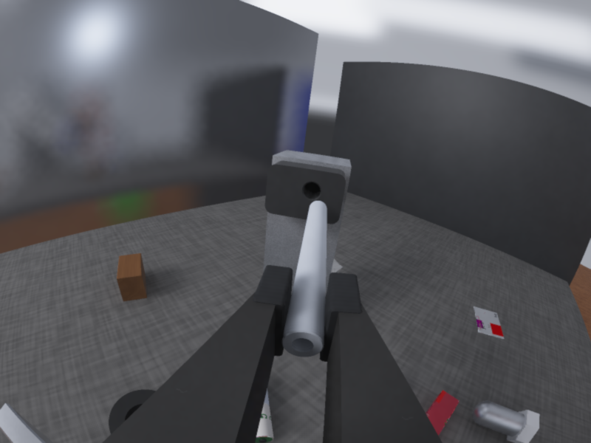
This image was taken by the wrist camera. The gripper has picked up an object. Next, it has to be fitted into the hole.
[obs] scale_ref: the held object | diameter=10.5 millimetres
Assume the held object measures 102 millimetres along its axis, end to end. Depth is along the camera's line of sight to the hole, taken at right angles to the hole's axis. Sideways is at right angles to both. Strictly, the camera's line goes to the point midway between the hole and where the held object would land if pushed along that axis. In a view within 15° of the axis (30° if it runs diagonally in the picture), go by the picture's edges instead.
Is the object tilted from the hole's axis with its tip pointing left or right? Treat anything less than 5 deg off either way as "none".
none
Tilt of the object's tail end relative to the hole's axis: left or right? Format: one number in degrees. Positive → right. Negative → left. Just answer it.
4
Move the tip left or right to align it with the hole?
Left
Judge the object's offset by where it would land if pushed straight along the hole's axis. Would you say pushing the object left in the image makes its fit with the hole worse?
No
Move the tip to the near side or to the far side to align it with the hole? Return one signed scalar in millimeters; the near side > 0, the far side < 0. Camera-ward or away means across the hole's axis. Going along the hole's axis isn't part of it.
6.4
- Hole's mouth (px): (311, 191)
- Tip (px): (318, 209)
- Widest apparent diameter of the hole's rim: 17 px
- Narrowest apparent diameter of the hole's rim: 17 px
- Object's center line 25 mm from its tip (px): (316, 225)
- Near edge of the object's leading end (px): (321, 201)
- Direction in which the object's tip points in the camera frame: [0.10, -0.38, 0.92]
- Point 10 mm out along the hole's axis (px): (309, 195)
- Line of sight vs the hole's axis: 15 deg
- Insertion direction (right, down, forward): [0.17, -0.36, 0.92]
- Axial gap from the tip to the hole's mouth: 8.9 mm
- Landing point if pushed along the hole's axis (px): (319, 204)
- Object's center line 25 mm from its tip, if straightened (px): (313, 224)
